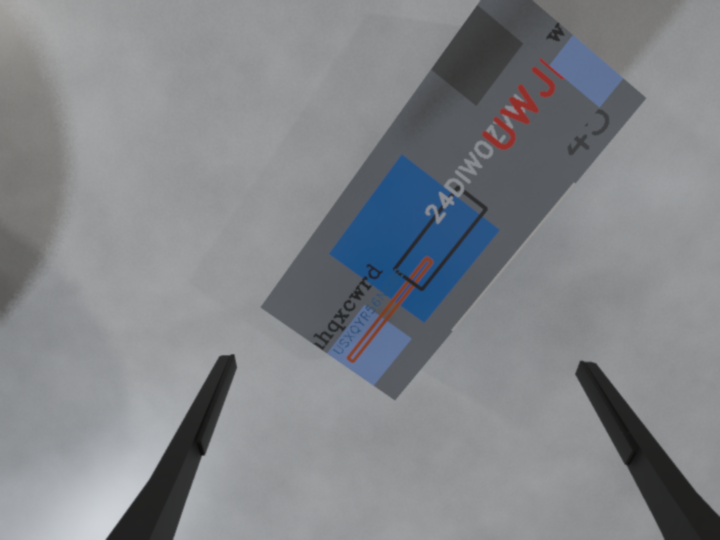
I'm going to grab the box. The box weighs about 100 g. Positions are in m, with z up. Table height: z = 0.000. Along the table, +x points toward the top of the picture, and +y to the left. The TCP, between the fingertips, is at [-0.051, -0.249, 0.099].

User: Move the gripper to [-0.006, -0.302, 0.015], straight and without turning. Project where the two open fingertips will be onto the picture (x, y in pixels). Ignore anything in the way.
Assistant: [418, 178] and [622, 181]

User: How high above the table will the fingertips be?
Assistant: 0.015 m

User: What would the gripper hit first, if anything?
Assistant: The box
